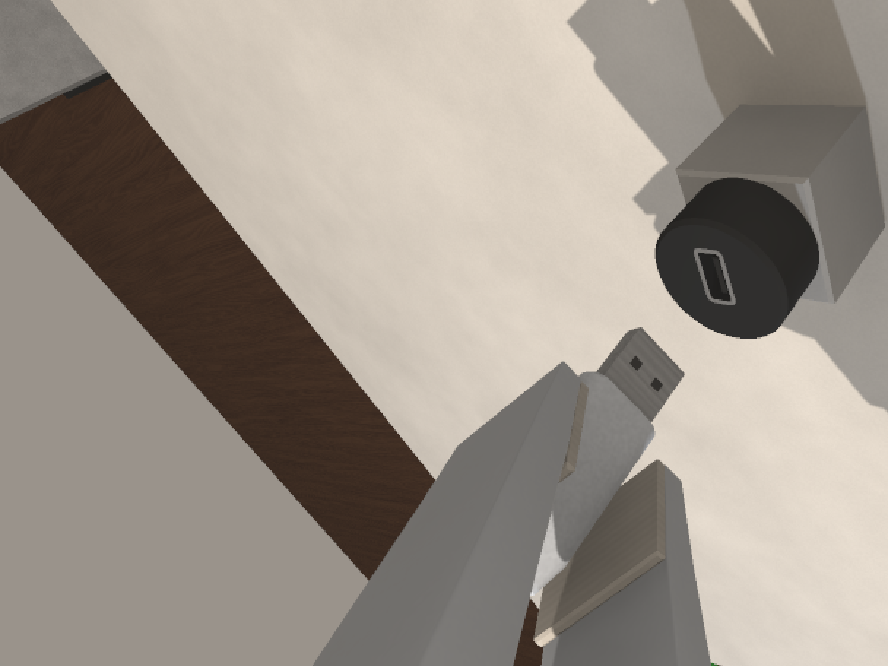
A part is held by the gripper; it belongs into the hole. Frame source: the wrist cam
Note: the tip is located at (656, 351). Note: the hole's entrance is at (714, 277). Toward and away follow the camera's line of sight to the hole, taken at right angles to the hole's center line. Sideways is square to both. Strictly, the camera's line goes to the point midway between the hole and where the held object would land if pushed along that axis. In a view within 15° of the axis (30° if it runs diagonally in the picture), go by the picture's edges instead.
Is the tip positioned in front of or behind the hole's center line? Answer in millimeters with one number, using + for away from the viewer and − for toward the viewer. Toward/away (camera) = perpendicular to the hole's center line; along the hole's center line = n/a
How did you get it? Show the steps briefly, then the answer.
Tip at (656, 351), hole at (714, 277)
Gap along the axis ≈ 34.9 mm
Pushed straight in, it lands at (748, 238)
Its miss has a component of 50.8 px toward the viewer
Scale that way ≈ 3.17 px/mm
Offset = 50.8 / 3.17 = 16.0 mm
Answer: -16.0

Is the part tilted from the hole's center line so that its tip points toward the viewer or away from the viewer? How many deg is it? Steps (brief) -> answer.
Tip at (656, 351)
20 mm back along its center line: (592, 439)
If it were straight, that would be at (591, 432)
The difference has a component of 5.5 px away from the viewer
At about 2.81 px/mm, that's 5.5 / 2.81 = 2.0 mm
Its rear end leans asin(2.0 / 20) = 6° that way, so its tip points toward the viewer
Answer: toward, 6°

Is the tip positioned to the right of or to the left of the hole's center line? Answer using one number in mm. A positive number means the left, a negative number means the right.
-0.4

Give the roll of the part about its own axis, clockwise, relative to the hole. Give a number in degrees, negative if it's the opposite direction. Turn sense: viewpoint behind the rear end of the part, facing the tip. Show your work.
Across its tip, its midline runs from (634, 328) to (678, 375)
Matched to the hole, that would run from (645, 328) to (667, 374)
So it's rolled about 28° anticlockwise
Answer: -28
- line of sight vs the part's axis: 62°
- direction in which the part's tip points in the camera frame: [0.52, -0.66, 0.54]
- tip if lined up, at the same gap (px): (625, 386)
